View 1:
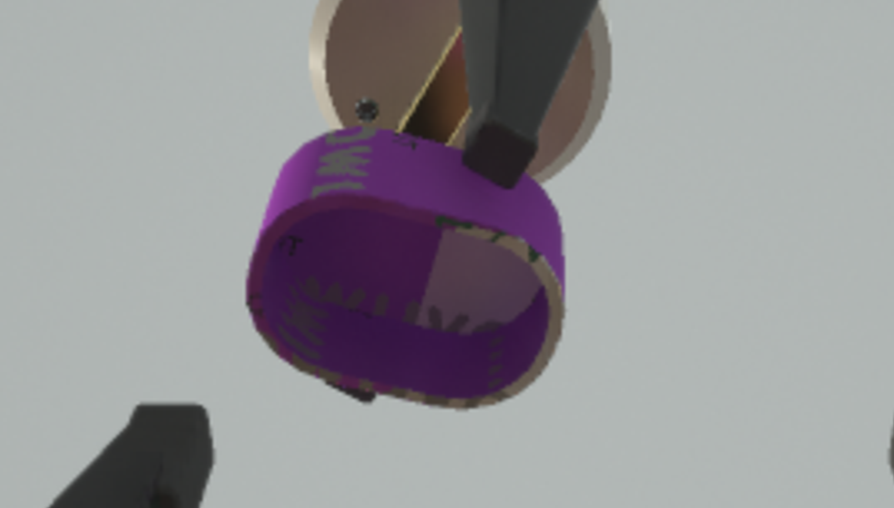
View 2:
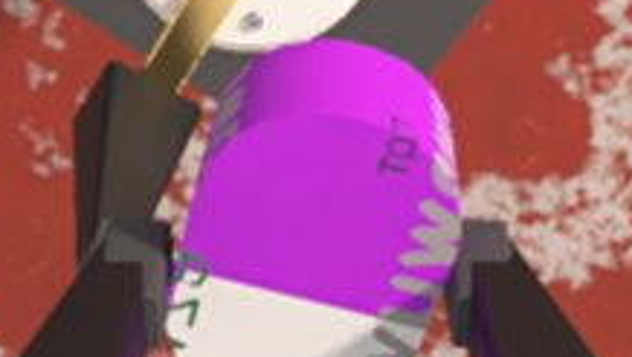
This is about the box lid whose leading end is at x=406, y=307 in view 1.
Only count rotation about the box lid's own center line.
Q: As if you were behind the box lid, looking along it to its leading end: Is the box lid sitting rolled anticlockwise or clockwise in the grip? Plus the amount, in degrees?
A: 15° clockwise
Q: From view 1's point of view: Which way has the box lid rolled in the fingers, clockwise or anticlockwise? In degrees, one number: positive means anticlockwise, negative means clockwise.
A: 15
